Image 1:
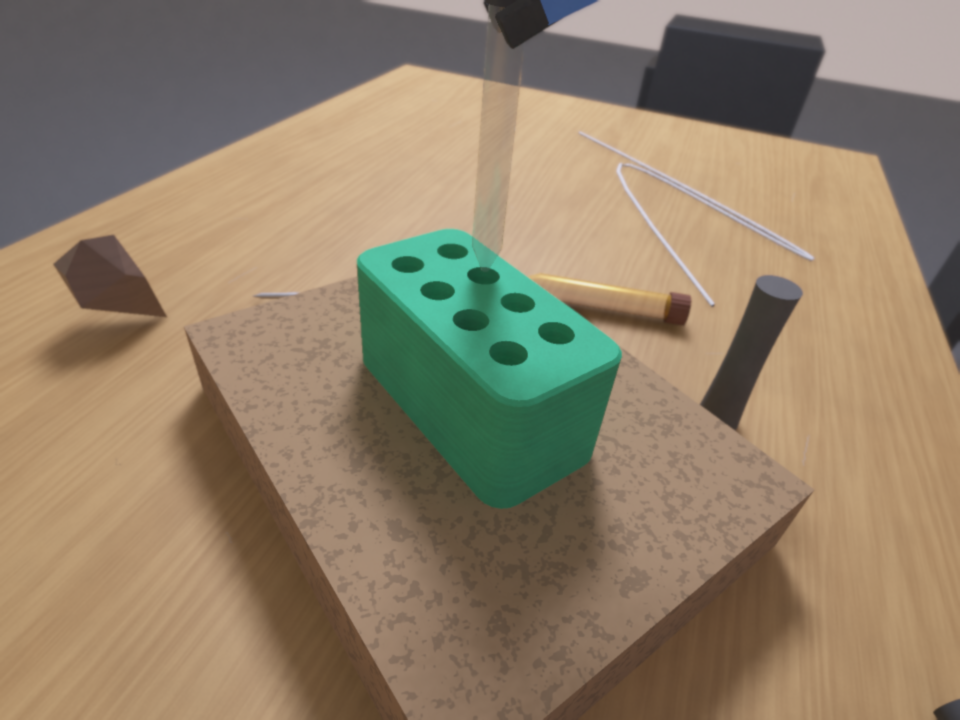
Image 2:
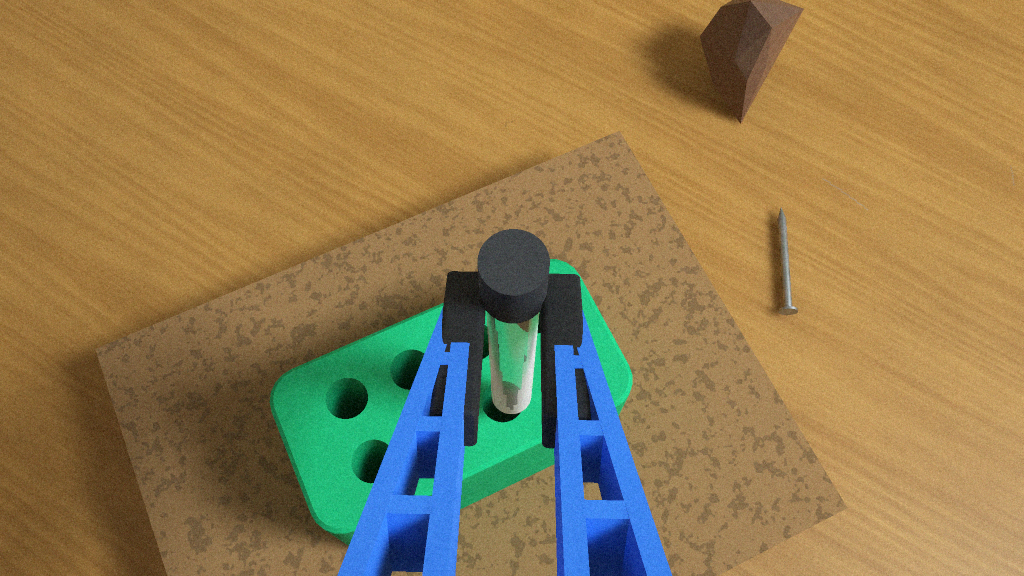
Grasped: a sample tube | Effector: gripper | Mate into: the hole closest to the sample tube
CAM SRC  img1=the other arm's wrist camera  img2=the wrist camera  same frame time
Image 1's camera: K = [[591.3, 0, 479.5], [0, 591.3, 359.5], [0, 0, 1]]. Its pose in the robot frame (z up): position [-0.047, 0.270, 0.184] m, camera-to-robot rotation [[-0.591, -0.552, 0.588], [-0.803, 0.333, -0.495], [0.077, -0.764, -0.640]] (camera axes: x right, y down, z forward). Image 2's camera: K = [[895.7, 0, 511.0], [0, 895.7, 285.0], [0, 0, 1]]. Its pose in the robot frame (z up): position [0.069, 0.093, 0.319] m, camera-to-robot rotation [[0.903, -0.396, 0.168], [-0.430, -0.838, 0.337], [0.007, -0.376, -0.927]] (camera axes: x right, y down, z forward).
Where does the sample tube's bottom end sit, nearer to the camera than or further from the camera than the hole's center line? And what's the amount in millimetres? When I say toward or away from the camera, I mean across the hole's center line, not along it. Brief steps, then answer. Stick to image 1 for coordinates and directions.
Image 1: tip at (484, 269), hole at (483, 275)
Image 2: tip at (511, 403), hole at (502, 401)
Let g be the gap along the axis, d the offset away from image 1's camera, and s the offset to the right in image 1
s ≈ 0.3 mm
In image 1 it looks 2.2 mm out along the axis: 0.85 g + 0.52 d = 2.2
In image 2 it looks 2.5 mm across the axis (right is positive): 0.97 d - 0.25 s = 2.5
Solving: g = 1.0 mm, d = 2.7 mm
Final answer: 2.7 mm further

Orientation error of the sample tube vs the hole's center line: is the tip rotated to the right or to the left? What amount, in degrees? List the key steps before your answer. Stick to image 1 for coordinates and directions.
Tip at (484, 269)
50 mm back along its center line: (497, 131)
If it were straight, that would be at (498, 131)
The difference has a component of 0.7 px to the left
At about 3.2 px/mm, that's 0.7 / 3.2 = 0.2 mm
Its top leans asin(0.2 / 50) = 0° that way
Final answer: 0°

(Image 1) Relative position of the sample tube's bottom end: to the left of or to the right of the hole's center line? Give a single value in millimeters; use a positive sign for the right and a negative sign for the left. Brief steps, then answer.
Tip at (484, 269), hole at (483, 275)
Gap along the axis ≈ 0.9 mm
Pushed straight in, it lands at (484, 271)
Its miss has a component of 0.9 px to the right
Scale that way ≈ 2.74 px/mm
Offset = 0.9 / 2.74 = 0.3 mm
Final answer: 0.3
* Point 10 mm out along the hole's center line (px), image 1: (485, 251)
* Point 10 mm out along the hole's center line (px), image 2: (502, 392)
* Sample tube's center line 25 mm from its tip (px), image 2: (511, 378)
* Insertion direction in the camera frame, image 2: [-0.01, 0.38, 0.93]
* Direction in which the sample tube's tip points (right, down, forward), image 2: [0.00, 0.38, 0.92]
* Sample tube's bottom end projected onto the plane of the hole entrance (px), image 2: (511, 404)
